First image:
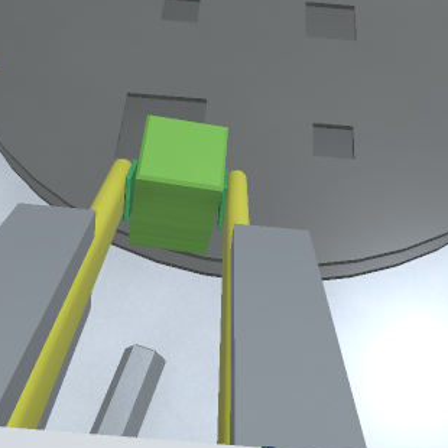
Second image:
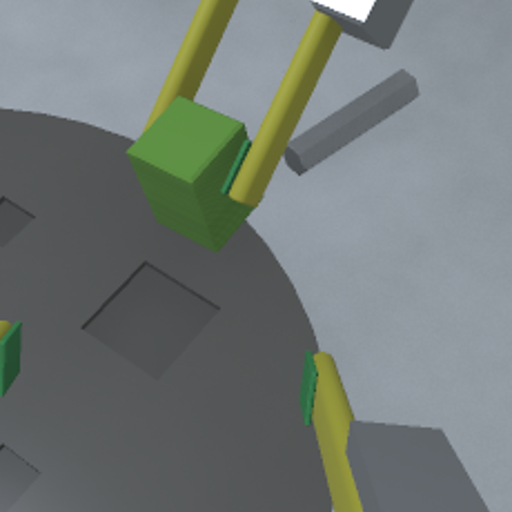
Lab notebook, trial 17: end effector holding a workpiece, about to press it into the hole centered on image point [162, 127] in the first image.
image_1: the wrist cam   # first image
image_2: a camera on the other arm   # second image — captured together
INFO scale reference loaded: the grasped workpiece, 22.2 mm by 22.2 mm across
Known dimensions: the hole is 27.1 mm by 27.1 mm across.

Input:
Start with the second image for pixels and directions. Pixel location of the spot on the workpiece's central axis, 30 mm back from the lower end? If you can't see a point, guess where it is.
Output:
(185, 140)

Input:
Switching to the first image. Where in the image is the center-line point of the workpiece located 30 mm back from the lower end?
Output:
(183, 154)

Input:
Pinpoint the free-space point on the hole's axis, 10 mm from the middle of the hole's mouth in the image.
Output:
(161, 108)

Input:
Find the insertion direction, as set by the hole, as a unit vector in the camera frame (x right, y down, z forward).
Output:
[-0.06, 0.59, 0.81]

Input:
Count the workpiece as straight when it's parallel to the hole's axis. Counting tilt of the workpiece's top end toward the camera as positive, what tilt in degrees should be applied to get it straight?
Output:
4°

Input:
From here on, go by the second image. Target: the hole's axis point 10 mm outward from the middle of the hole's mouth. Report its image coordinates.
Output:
(146, 298)

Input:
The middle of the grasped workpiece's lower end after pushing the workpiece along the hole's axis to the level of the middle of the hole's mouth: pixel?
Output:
(211, 218)

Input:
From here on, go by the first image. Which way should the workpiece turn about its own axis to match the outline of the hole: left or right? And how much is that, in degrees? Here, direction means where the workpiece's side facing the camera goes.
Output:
0°

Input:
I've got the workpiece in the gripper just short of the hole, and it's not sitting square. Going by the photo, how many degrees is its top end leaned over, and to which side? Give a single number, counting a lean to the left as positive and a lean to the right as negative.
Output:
-8°

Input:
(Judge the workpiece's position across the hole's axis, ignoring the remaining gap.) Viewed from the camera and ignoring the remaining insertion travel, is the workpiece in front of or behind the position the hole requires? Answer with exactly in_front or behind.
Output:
in_front

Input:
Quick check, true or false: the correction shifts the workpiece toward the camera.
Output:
False

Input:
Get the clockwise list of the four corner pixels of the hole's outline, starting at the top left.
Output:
(127, 92), (207, 99), (199, 164), (114, 157)

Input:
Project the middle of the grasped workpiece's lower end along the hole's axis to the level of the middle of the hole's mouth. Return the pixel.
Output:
(171, 224)

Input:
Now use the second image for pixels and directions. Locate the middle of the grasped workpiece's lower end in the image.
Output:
(210, 211)

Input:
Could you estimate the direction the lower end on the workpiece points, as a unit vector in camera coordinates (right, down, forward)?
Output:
[0.18, 0.51, 0.84]

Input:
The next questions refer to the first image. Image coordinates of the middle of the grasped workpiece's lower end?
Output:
(171, 219)

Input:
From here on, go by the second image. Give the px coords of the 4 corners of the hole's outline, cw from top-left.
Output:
(145, 260), (221, 308), (157, 380), (80, 327)

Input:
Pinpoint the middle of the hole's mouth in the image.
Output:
(151, 318)
